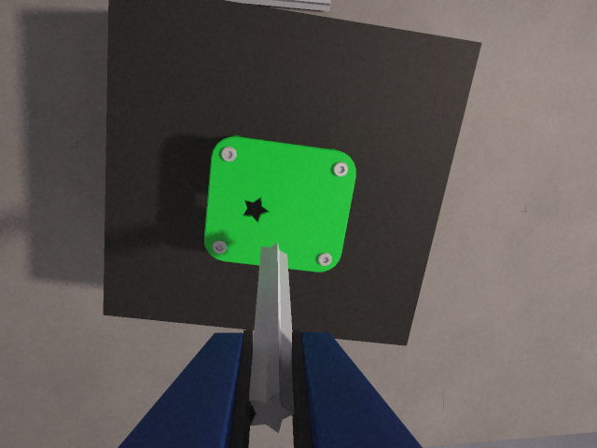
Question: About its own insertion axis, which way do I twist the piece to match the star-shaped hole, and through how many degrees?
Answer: Clockwise, through 7 degrees.
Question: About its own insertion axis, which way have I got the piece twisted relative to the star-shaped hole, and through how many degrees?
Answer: Counterclockwise, through 7 degrees.
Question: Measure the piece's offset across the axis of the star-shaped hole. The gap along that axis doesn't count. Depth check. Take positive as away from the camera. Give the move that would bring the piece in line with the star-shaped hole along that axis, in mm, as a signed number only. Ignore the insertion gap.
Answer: -7.1
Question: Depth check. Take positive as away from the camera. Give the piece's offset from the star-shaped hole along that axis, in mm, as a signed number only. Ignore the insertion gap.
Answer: +7.1
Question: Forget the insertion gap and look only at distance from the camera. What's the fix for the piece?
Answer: Move it toward the camera.
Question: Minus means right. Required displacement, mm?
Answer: 6.6 mm
